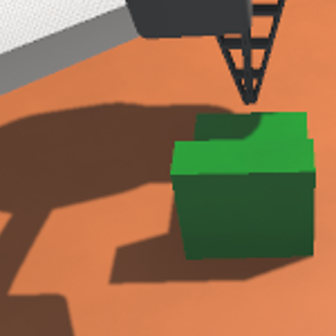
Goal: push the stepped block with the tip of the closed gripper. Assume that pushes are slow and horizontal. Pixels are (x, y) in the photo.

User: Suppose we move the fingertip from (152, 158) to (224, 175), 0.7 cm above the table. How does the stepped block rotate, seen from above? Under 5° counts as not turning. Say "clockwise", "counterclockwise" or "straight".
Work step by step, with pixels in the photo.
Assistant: In the photo, it goes mostly right.
The center of mass is at (249, 182). Projected to the push's height, it's at (250, 197).
The push's line passes above the center of mass.
Pushing right, above the center of mass, turns it clockwise.
Answer: clockwise
